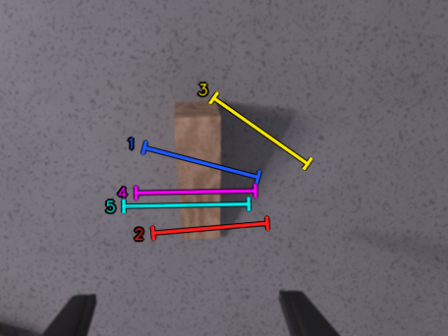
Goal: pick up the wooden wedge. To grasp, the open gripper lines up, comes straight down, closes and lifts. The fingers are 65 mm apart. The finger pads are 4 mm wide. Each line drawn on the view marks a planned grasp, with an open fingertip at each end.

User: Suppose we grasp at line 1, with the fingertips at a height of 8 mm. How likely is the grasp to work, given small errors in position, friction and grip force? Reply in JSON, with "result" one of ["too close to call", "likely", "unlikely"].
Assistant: {"result": "likely"}
